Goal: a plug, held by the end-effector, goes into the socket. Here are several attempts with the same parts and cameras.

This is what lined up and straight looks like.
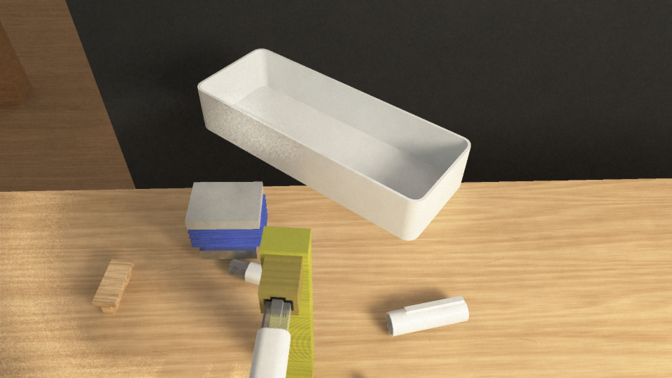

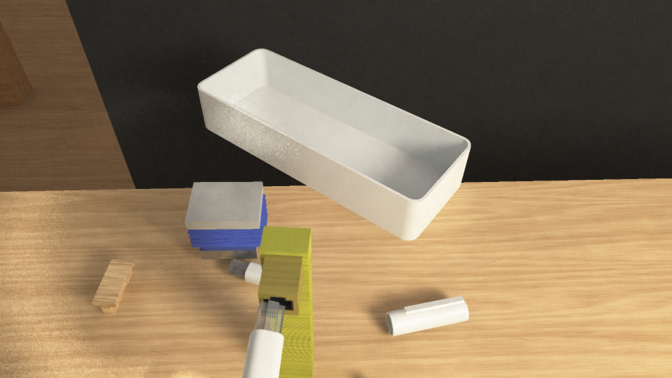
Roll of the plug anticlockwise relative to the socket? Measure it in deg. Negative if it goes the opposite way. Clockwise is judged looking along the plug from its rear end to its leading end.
-16
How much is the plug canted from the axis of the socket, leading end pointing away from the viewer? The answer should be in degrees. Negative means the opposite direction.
-2
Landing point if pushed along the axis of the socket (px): (272, 303)
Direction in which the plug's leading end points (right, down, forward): [0.06, -0.74, 0.67]
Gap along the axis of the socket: 1.4 mm

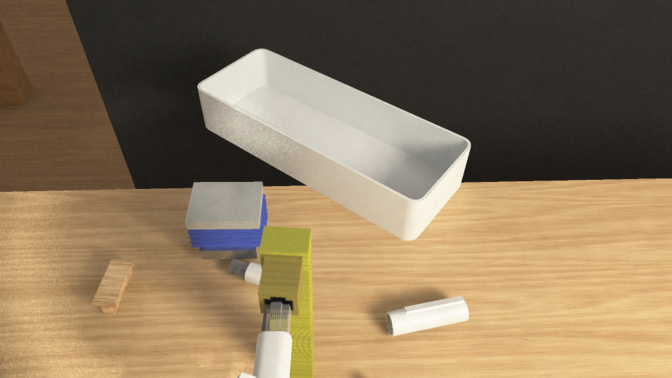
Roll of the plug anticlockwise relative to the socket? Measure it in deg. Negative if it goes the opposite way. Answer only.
5
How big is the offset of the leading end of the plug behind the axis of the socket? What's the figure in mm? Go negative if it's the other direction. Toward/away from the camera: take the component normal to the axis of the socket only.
0.1
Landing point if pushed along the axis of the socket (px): (278, 304)
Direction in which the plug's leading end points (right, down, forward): [0.01, -0.72, 0.70]
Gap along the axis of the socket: 1.7 mm

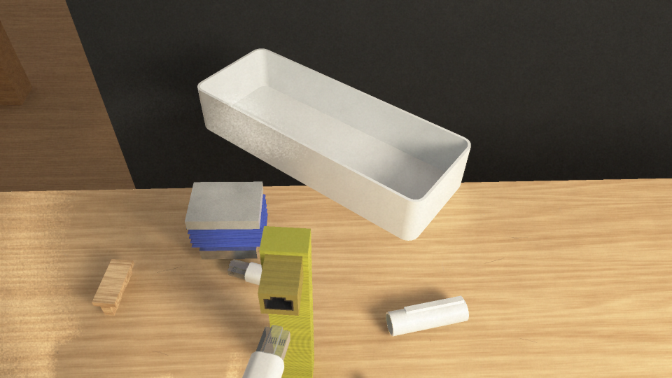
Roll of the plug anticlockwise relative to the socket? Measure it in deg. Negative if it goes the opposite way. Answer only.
1
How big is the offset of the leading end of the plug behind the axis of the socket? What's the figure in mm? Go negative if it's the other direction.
4.0
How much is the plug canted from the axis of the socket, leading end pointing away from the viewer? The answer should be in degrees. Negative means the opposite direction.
6
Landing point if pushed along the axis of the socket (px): (281, 309)
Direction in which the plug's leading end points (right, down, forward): [0.21, -0.60, 0.77]
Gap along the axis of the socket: 12.1 mm

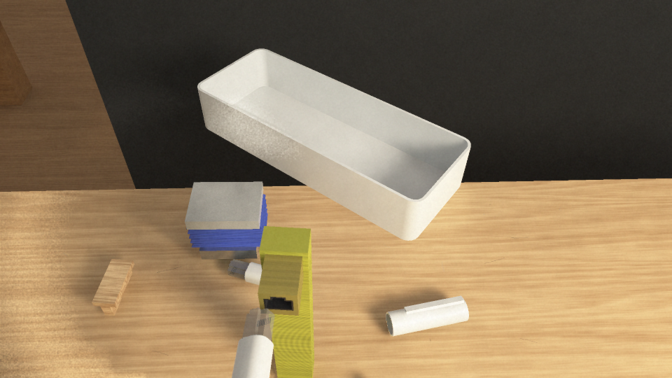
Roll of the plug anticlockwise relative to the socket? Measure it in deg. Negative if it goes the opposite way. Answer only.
29
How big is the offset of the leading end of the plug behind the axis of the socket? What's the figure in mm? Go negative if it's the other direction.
6.3
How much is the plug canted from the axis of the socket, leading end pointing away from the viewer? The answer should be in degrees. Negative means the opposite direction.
3
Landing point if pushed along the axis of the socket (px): (261, 309)
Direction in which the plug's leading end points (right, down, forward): [0.03, -0.68, 0.73]
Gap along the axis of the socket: 2.6 mm

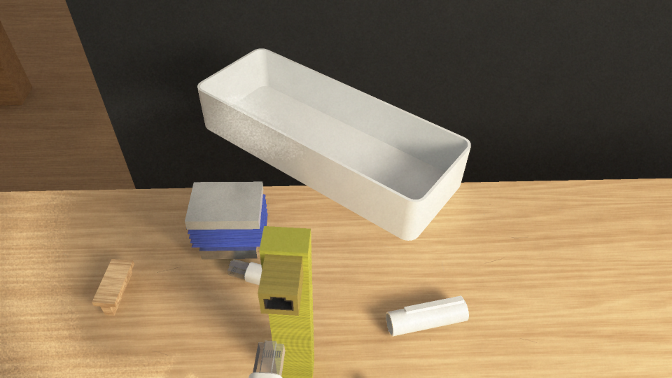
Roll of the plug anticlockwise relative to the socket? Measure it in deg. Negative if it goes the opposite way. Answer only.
2
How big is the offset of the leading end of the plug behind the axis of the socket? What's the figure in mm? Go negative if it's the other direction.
6.9
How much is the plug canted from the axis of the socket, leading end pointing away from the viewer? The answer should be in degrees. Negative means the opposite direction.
-1
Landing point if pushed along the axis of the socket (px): (277, 312)
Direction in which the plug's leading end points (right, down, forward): [0.07, -0.73, 0.68]
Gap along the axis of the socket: 17.5 mm

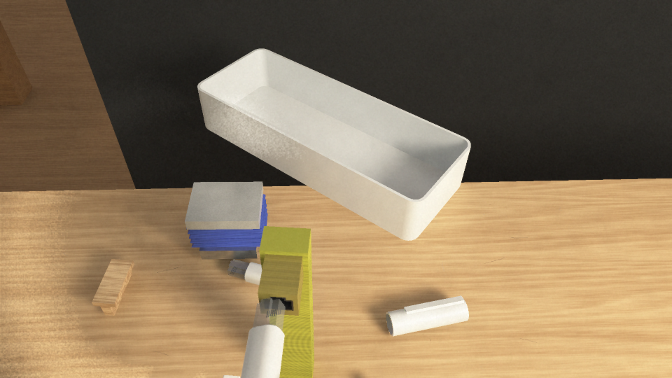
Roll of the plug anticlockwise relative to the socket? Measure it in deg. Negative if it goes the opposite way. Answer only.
23
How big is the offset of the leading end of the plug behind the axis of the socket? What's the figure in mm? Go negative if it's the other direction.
0.0
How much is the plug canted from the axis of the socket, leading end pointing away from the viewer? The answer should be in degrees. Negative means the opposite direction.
4
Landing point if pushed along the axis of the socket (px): (271, 303)
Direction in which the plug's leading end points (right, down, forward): [0.03, -0.67, 0.74]
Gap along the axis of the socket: 0.6 mm

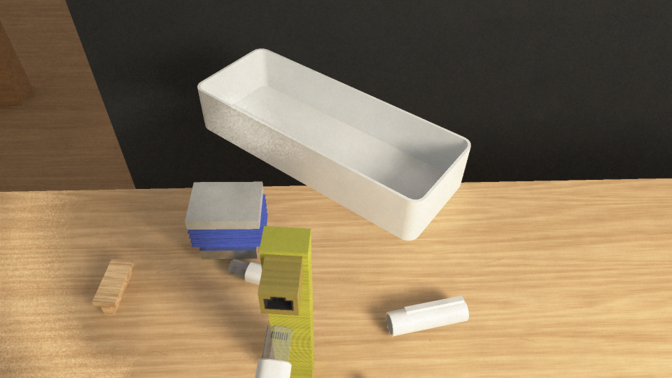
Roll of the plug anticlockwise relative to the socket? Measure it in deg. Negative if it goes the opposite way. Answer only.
-5
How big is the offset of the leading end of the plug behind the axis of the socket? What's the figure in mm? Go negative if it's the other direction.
1.9
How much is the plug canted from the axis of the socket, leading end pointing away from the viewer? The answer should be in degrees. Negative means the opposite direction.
-13
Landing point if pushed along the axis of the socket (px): (283, 307)
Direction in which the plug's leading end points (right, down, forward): [0.10, -0.85, 0.51]
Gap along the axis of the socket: 11.2 mm
